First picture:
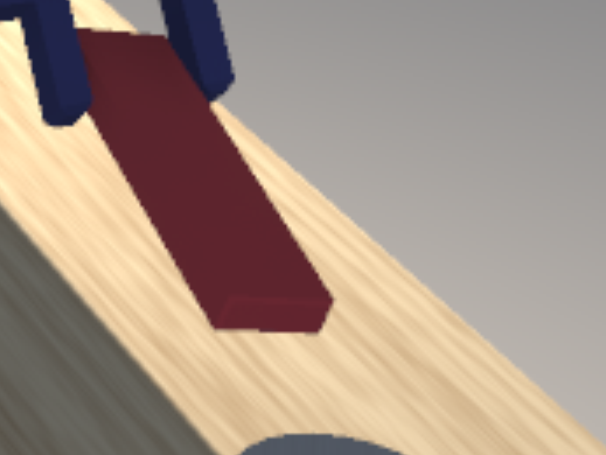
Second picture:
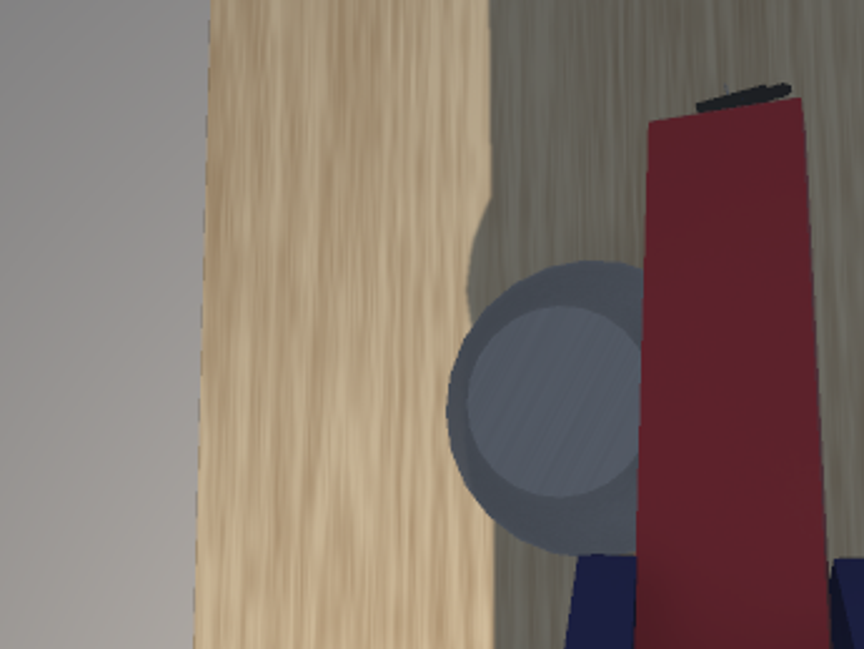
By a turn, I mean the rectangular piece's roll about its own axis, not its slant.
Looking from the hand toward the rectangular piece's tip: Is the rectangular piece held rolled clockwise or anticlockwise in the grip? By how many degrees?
15 degrees anticlockwise
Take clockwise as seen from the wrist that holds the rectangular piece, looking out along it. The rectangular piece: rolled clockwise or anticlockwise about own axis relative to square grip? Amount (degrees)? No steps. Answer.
15 degrees anticlockwise
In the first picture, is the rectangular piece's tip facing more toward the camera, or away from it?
Toward
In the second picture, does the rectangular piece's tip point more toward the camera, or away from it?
Away
